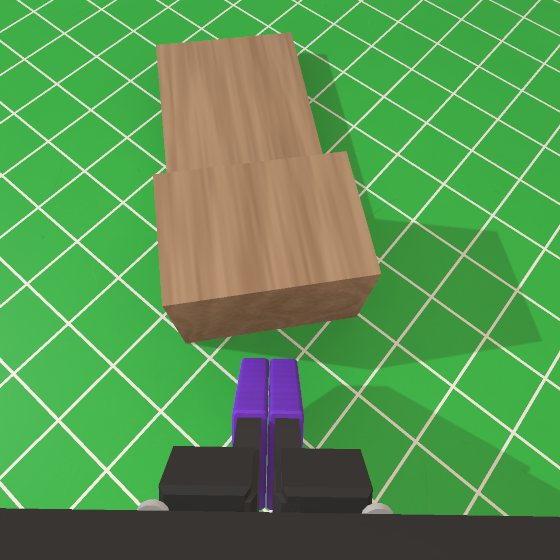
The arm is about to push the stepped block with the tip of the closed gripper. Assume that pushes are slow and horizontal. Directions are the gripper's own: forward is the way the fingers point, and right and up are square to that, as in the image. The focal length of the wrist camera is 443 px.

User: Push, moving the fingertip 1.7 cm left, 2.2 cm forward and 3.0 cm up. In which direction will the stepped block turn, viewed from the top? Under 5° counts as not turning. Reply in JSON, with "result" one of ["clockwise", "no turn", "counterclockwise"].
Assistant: {"result": "clockwise"}

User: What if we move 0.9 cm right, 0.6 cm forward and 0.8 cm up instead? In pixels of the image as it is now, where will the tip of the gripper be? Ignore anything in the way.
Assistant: (298, 364)

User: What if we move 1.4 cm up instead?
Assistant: (268, 353)
